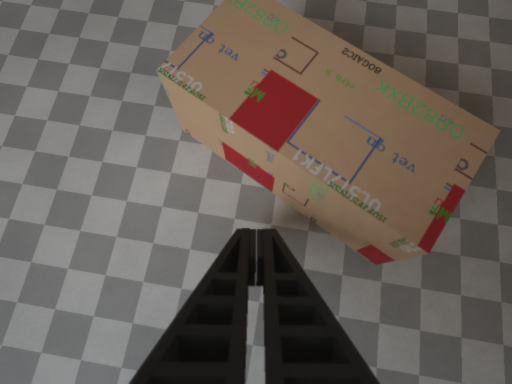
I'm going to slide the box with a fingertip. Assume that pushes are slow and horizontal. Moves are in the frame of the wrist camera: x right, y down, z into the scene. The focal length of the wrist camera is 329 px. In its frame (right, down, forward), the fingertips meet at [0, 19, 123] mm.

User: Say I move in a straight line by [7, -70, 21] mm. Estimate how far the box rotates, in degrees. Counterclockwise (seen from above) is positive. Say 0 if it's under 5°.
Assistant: -34
